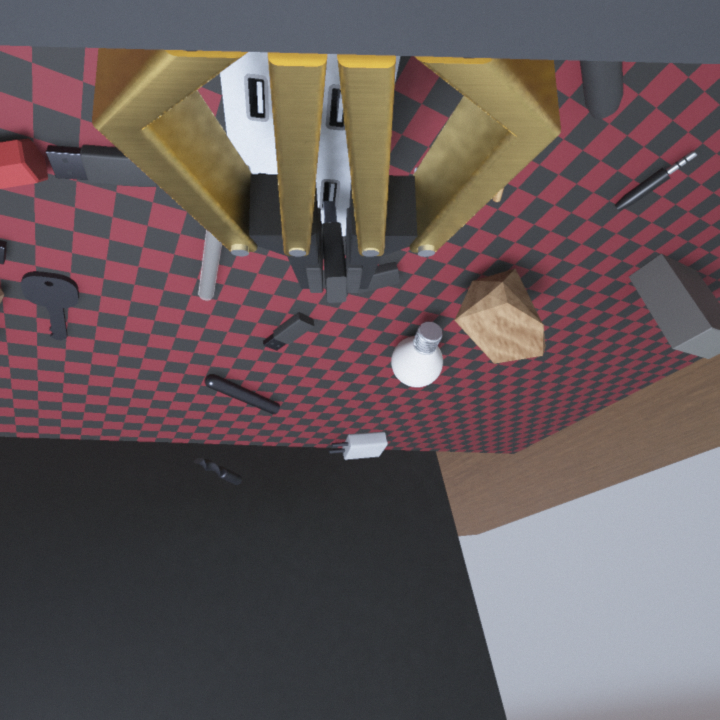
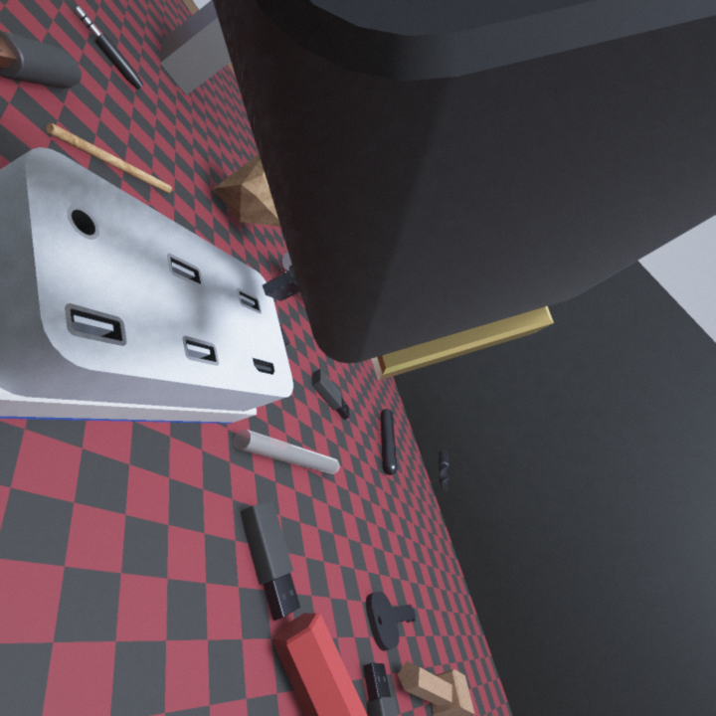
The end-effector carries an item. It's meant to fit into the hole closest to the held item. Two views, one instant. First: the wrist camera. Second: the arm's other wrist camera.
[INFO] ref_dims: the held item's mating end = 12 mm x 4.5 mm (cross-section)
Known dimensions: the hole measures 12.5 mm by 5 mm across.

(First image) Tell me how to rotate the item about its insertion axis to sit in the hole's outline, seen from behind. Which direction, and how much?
Clockwise, 6 degrees

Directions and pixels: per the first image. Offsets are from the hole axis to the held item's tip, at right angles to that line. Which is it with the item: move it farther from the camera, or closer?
Move it closer to the camera, 1.2 mm.

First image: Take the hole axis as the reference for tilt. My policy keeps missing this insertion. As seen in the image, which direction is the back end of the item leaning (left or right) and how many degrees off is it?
Right, 4 degrees

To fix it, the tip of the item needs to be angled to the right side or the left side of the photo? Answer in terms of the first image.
It needs to be angled to the right side.

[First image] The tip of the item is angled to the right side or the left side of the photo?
It is angled to the left side.
